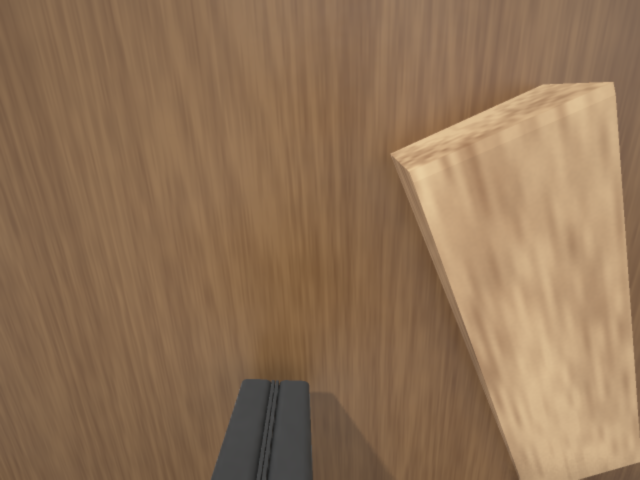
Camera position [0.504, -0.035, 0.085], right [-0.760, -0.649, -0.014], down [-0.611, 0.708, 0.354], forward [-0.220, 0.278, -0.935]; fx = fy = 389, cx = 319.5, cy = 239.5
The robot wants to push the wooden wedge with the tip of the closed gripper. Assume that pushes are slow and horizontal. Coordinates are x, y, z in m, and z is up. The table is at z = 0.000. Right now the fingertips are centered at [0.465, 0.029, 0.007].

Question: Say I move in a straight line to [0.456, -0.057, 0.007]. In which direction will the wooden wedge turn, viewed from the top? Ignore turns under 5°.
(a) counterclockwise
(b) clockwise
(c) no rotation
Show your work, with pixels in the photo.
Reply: The push goes from [276, 399] to [580, 170].
In the photo, it goes mostly right.
The center of mass is at [530, 295].
The push's line passes above the center of mass.
Pushing right, above the center of mass, turns it clockwise.
Answer: b
